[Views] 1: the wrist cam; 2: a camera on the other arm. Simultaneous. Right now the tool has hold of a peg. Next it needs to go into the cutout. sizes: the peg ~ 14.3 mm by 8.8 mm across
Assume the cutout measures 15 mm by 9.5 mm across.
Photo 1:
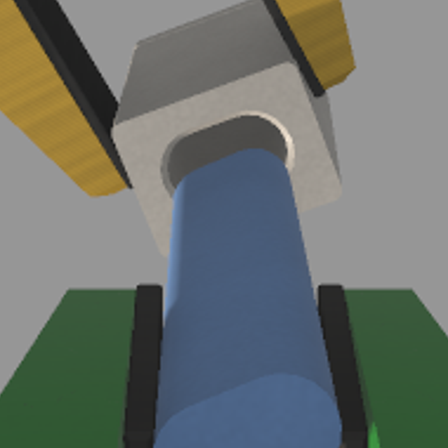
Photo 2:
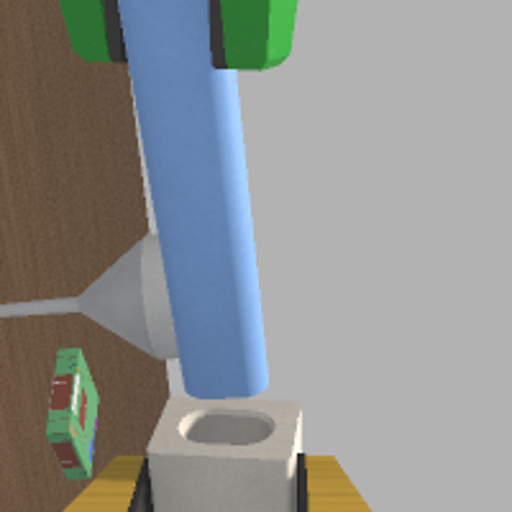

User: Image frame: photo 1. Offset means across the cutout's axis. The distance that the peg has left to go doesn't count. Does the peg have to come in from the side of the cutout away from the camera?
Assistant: Yes
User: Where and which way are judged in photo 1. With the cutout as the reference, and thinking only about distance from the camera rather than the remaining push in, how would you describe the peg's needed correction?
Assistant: Closer to the camera
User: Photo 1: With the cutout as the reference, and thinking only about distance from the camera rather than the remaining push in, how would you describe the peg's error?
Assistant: Further from the camera than the target
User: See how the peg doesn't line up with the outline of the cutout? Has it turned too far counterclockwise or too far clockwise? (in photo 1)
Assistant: counterclockwise
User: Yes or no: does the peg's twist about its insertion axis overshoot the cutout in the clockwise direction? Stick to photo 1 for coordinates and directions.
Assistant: No
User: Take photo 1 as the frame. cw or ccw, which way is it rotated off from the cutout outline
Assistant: ccw
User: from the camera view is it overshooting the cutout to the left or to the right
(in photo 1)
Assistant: to the right
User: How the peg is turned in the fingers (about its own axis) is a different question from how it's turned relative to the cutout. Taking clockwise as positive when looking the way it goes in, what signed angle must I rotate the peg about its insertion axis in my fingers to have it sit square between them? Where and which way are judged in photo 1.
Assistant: 23.4°
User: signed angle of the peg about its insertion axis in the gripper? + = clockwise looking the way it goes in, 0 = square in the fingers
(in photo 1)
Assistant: -23.4°
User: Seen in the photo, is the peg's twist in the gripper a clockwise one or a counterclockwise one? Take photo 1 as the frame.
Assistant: It's a counterclockwise twist.
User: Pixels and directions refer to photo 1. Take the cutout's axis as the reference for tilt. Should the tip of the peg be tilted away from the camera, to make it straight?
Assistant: No
